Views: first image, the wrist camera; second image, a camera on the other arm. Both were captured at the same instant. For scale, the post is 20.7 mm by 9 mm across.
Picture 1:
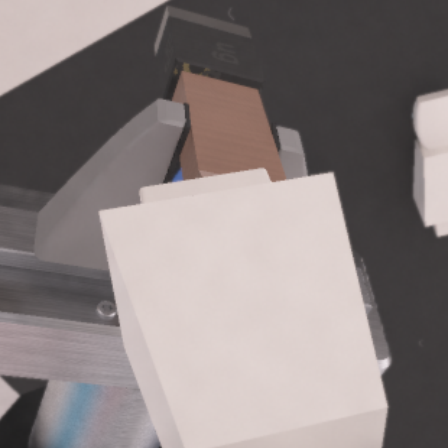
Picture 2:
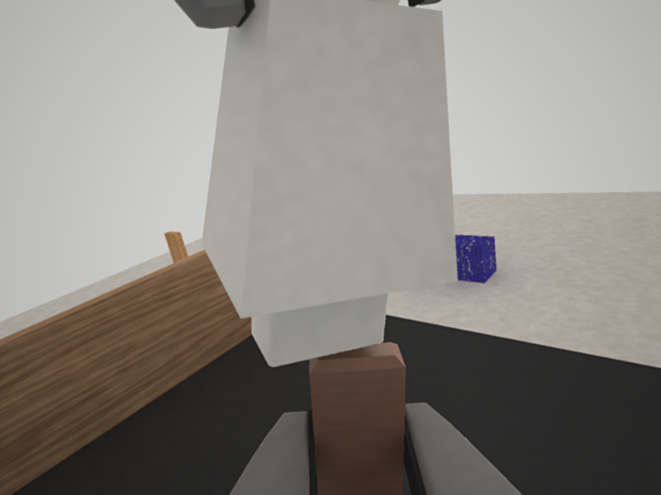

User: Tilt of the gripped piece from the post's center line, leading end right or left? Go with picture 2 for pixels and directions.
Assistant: left

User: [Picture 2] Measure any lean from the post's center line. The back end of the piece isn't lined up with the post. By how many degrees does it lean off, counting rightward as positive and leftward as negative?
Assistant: +5.1°

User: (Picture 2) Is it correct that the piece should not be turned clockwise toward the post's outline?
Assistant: No

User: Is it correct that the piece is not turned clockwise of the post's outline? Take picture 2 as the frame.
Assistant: Yes

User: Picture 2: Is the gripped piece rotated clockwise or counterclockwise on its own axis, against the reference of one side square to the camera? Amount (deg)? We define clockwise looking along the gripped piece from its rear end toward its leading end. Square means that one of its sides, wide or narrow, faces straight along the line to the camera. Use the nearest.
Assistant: counterclockwise, 24.2°

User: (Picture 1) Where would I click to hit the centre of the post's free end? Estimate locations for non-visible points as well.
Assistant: (239, 201)

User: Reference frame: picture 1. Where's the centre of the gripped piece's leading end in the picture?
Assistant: (205, 203)

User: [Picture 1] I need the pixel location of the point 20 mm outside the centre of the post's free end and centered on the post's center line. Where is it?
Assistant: (254, 264)

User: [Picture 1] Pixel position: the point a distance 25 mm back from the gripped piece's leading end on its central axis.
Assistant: (231, 289)

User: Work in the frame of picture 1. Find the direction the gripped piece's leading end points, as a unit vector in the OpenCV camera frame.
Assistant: [-0.25, -0.60, 0.76]

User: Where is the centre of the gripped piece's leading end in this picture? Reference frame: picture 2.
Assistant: (317, 337)

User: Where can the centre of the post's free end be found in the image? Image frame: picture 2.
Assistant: (355, 351)

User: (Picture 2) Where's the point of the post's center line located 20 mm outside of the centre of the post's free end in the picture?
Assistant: (353, 268)

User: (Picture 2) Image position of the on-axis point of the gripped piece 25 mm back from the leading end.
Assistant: (321, 229)

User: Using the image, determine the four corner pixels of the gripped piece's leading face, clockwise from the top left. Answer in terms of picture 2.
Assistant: (250, 332), (354, 313), (384, 343), (269, 368)

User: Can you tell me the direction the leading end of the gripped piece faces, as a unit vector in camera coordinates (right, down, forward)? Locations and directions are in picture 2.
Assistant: [-0.04, 0.93, 0.36]

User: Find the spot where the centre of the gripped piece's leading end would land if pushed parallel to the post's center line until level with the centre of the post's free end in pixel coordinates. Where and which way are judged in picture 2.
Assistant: (318, 352)

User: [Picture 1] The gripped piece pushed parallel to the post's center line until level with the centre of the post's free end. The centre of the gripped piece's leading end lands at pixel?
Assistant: (203, 192)

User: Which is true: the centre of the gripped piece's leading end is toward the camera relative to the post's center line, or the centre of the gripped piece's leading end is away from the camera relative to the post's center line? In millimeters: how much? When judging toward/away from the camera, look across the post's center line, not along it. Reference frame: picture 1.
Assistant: toward, 4 mm

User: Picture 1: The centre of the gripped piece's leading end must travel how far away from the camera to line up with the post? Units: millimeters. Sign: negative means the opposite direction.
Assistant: 4
